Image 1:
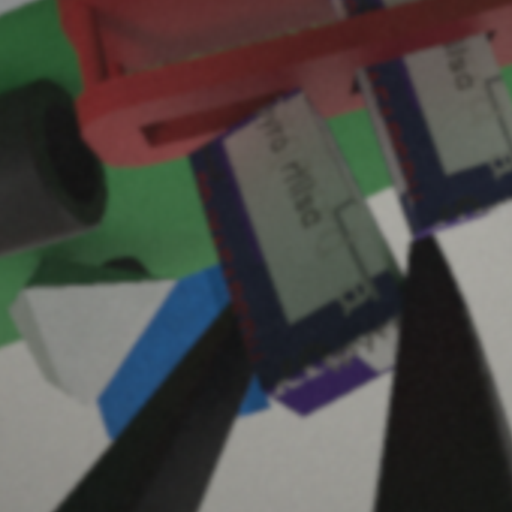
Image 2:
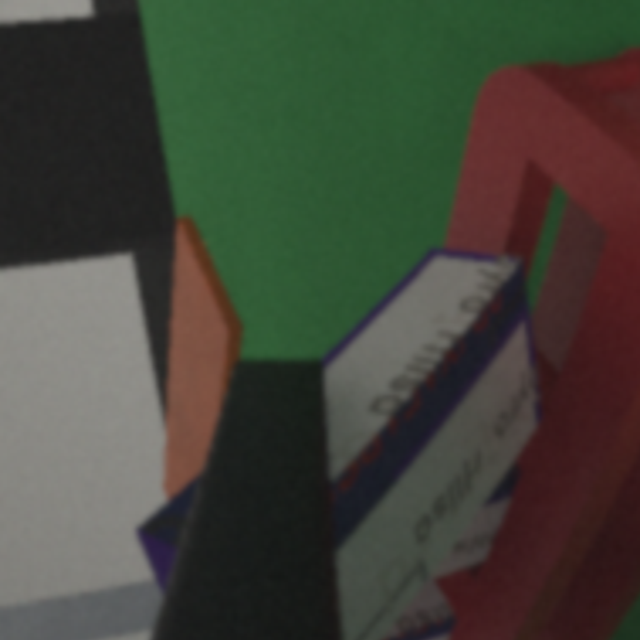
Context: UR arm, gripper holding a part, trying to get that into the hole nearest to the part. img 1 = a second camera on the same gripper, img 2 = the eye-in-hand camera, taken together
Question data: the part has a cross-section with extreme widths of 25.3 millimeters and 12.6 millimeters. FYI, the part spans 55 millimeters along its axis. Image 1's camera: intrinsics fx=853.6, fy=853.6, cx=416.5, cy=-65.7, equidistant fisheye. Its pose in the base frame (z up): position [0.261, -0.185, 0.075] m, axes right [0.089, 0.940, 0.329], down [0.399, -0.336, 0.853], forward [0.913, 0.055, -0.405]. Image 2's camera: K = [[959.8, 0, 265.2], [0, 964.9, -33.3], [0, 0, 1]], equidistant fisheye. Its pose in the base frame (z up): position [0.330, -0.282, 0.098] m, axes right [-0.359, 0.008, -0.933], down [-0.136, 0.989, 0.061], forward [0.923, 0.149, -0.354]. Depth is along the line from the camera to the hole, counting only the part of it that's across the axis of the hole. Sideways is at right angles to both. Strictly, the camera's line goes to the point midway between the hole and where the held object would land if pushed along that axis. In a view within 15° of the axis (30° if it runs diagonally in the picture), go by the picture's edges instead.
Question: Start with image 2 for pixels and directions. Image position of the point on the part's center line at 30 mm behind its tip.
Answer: [365, 485]
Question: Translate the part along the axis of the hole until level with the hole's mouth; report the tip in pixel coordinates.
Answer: [526, 323]
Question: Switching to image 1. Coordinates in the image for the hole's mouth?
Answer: [217, 119]
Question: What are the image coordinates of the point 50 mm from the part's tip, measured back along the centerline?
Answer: [342, 344]
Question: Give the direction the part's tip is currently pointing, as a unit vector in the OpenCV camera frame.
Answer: [-0.39, -0.46, 0.80]
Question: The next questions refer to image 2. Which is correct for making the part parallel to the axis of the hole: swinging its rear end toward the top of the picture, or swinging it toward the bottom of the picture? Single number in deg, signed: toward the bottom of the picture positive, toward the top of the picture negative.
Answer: -25
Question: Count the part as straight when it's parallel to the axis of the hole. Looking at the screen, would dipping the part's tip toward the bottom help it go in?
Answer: Yes
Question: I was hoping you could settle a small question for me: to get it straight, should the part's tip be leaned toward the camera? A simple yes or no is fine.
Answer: Yes
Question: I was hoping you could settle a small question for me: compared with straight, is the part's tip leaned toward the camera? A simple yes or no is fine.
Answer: No
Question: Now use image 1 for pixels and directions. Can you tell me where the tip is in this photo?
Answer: [257, 138]
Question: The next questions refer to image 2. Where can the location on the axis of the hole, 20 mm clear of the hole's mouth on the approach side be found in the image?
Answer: [402, 323]
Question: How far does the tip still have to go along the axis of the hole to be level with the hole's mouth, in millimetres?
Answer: 6 mm
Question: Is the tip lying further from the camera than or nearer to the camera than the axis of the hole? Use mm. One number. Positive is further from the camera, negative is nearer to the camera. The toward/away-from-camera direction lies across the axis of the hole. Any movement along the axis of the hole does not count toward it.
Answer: 5
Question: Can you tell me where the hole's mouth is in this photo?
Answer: [538, 287]
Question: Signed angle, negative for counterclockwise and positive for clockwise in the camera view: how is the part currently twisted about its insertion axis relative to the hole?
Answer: -20°
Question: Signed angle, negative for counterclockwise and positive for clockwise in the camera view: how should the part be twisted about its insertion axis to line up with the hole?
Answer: 20°
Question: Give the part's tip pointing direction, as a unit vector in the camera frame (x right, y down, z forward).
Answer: [0.61, -0.28, 0.74]
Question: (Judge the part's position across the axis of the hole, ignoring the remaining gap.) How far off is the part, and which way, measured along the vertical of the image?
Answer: 4 mm toward the bottom
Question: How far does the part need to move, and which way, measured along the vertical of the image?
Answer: 4 mm toward the top
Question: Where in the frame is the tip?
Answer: [490, 333]
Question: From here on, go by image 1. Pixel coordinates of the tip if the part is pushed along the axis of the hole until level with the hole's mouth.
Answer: [250, 111]
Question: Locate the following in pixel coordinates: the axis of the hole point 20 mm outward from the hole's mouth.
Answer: [245, 217]
